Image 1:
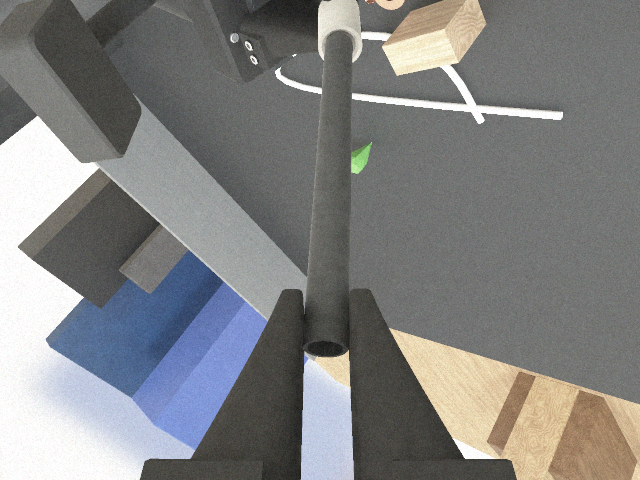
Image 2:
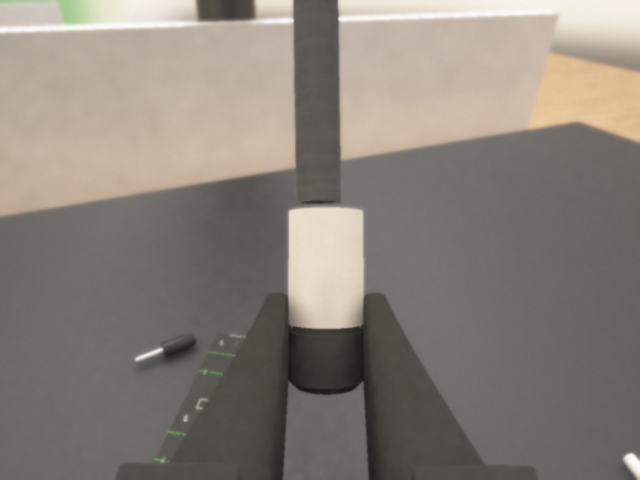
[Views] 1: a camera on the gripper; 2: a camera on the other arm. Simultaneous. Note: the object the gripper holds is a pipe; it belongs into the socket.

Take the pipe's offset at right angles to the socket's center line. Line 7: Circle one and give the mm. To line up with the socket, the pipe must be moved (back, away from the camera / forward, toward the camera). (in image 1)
Back, away from the camera, 1.7 mm
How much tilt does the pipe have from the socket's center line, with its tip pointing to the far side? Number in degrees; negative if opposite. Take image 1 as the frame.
0.5
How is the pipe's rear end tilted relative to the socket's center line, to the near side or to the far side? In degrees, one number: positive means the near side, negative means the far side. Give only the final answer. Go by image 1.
0.5
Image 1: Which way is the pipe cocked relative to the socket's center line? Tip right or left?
right
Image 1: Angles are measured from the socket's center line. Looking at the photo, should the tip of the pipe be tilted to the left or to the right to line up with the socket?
To the left.
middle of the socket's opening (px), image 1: [340, 46]
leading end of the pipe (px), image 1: [338, 46]
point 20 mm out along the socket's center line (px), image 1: [341, 77]
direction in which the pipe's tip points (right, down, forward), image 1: [0.05, -0.80, 0.59]
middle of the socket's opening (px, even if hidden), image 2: [325, 211]
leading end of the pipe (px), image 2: [318, 202]
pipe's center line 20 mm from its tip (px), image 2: [317, 117]
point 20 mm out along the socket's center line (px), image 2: [326, 128]
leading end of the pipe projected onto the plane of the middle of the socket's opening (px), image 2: [318, 211]
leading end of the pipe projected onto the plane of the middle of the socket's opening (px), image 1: [338, 43]
